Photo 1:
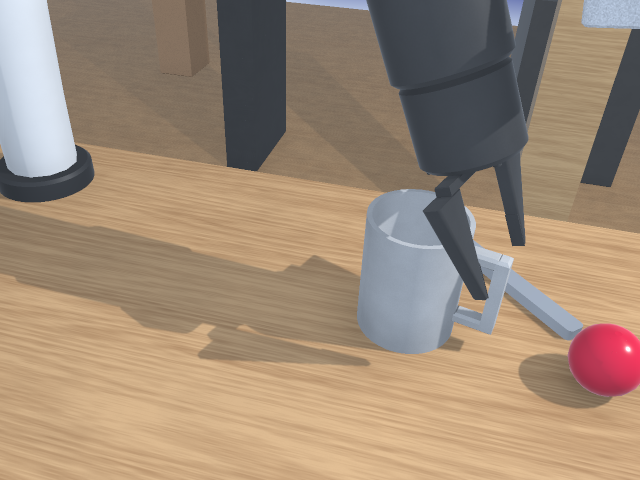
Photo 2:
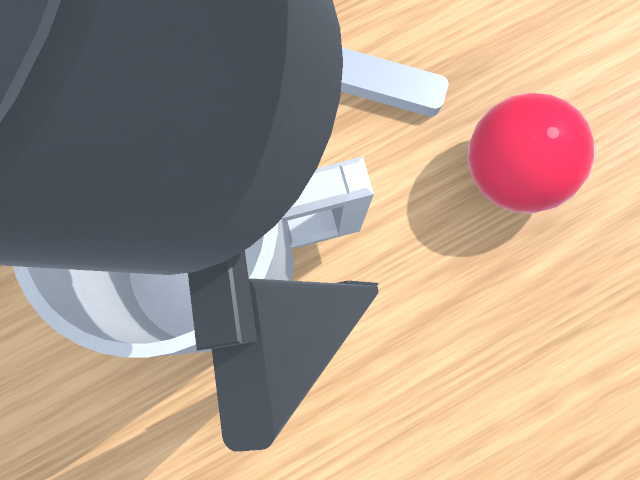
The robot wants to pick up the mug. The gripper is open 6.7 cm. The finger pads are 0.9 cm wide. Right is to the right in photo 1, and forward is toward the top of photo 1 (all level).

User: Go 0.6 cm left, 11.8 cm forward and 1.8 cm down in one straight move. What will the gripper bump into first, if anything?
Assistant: The mug
